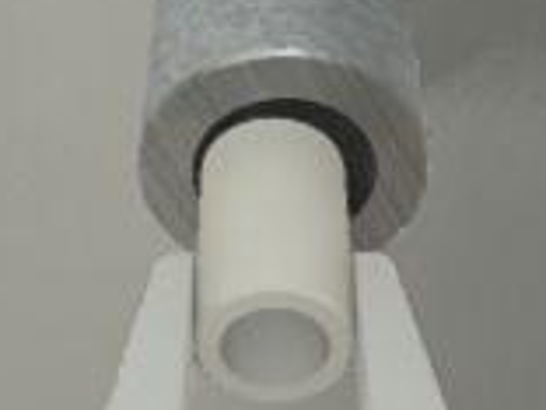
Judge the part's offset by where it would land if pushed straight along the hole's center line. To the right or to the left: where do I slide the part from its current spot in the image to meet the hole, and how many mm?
To the right, 0.9 mm
